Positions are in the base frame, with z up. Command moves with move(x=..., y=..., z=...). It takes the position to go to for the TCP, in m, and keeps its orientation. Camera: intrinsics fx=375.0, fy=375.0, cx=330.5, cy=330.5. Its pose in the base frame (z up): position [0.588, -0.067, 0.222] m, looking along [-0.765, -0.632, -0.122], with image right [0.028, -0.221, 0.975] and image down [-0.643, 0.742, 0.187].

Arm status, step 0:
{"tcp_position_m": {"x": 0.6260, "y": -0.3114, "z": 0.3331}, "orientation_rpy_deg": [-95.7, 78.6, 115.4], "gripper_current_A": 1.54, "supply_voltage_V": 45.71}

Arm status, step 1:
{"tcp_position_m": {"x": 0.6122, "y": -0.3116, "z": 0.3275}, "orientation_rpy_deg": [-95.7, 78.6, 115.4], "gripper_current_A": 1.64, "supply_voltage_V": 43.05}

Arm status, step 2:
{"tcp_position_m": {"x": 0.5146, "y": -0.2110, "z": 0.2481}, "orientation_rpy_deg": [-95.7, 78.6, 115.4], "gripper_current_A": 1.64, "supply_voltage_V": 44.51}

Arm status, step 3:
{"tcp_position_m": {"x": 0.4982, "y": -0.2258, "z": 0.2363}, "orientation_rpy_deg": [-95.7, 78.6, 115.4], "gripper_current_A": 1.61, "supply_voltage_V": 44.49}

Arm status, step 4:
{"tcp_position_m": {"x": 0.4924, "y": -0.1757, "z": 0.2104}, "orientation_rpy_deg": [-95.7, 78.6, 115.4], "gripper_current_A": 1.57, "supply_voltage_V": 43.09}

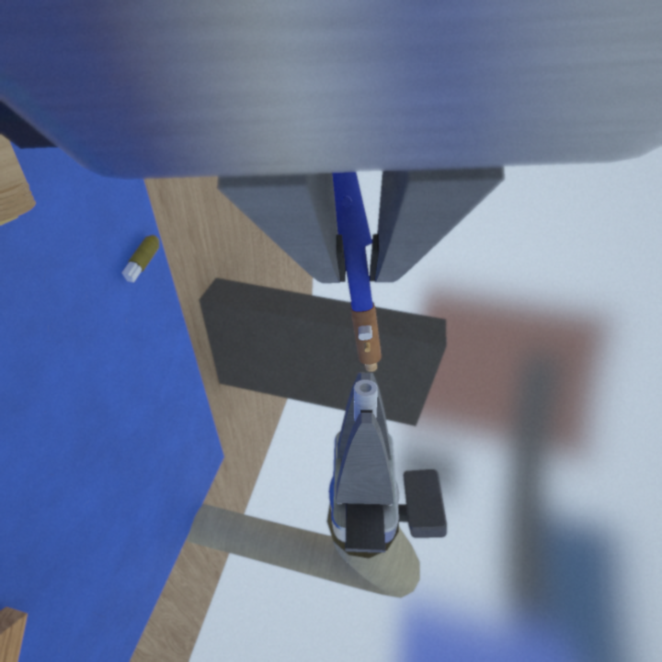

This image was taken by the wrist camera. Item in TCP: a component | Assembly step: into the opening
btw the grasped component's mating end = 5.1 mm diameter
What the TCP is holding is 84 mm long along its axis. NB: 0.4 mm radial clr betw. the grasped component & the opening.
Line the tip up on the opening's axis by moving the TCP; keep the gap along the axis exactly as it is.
move(x=0.4917, y=-0.1779, z=0.2077)
